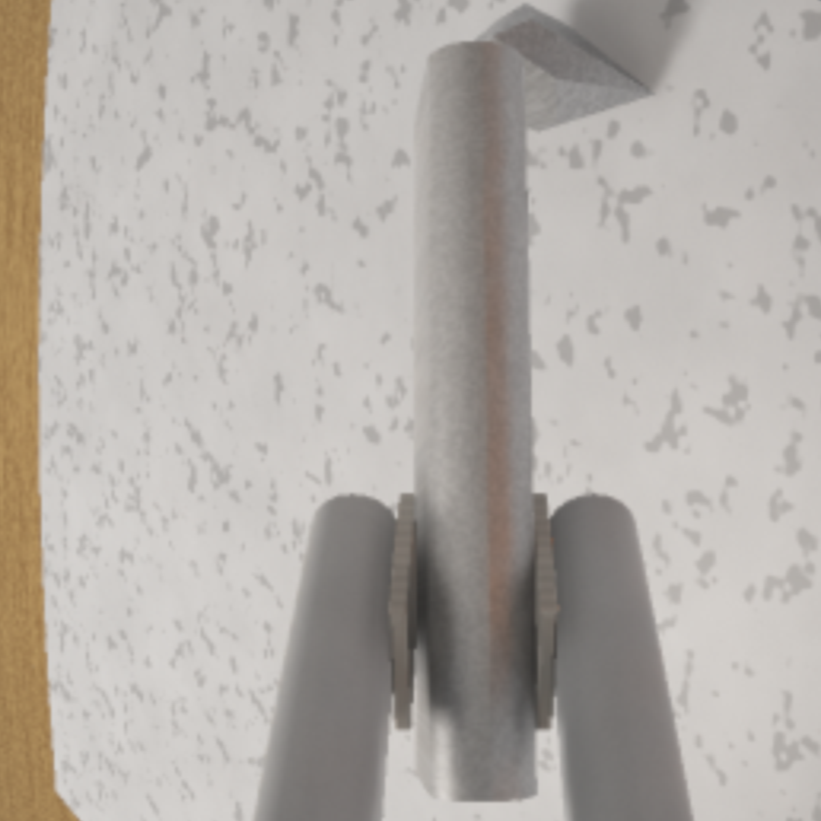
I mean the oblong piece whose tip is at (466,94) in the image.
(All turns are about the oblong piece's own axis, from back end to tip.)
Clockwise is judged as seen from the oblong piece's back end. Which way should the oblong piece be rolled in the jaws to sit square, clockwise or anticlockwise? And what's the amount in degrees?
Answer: 7° anticlockwise
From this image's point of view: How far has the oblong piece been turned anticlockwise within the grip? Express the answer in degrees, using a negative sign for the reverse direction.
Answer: -7
